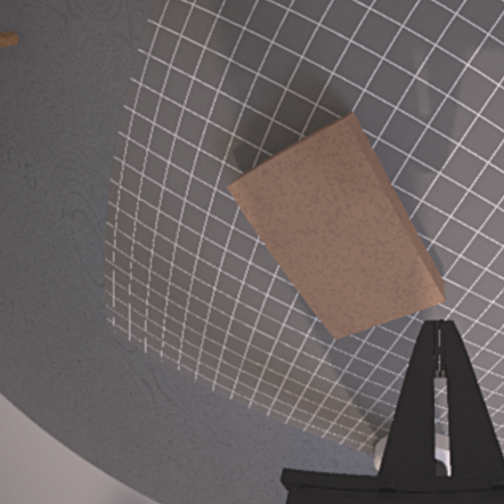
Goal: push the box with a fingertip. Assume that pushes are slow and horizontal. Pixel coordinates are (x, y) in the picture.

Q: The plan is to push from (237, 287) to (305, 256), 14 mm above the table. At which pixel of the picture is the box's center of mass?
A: (340, 238)

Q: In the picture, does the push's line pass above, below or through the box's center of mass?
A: Through it

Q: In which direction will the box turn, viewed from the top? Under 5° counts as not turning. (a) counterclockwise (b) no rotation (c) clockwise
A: b
